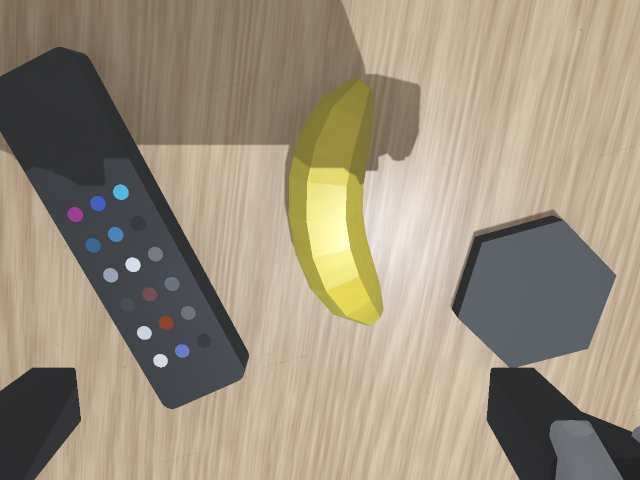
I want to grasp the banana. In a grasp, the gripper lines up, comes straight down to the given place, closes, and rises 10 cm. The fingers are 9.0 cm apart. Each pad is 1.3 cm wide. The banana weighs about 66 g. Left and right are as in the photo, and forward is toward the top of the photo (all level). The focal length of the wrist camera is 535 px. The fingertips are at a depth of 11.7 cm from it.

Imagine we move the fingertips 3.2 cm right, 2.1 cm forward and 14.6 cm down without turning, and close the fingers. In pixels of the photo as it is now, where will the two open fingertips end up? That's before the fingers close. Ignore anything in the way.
[276, 200] and [464, 200]

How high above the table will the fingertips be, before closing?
0.7 cm

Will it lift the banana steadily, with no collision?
Yes

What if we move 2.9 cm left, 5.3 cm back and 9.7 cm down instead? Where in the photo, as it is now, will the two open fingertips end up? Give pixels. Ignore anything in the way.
[123, 394] and [339, 394]

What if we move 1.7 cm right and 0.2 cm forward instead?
[156, 386] and [568, 386]

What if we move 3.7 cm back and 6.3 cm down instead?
[168, 399] and [425, 399]

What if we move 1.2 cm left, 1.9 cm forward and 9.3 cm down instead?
[150, 226] and [386, 226]

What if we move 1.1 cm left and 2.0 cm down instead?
[70, 355] and [421, 355]

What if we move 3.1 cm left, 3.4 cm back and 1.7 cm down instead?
[4, 478] and [343, 478]
